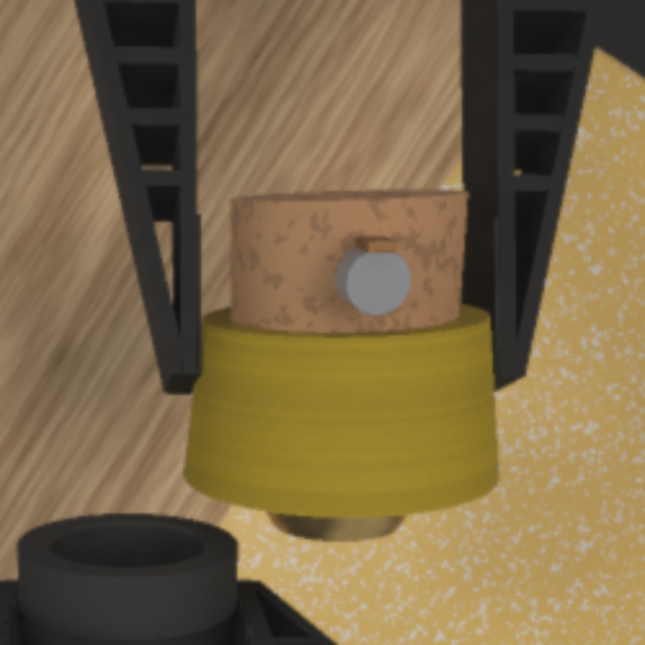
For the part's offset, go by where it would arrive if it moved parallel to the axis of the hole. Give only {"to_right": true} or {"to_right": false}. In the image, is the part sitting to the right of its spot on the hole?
{"to_right": true}
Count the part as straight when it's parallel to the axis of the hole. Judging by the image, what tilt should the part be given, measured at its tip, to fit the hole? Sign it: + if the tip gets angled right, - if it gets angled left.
-1.7°
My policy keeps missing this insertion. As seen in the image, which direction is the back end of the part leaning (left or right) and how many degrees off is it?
Left, 1.7 degrees
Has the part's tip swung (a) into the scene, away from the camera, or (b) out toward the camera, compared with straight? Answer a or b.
a
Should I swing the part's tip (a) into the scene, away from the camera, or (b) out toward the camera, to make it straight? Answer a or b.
b
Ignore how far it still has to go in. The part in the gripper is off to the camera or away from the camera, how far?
Away from the camera, 12.7 mm.
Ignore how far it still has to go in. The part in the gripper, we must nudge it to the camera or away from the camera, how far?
To the camera, 12.7 mm.
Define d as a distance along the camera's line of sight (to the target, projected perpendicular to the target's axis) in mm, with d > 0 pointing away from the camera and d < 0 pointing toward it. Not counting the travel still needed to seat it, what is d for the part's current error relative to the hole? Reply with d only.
12.7
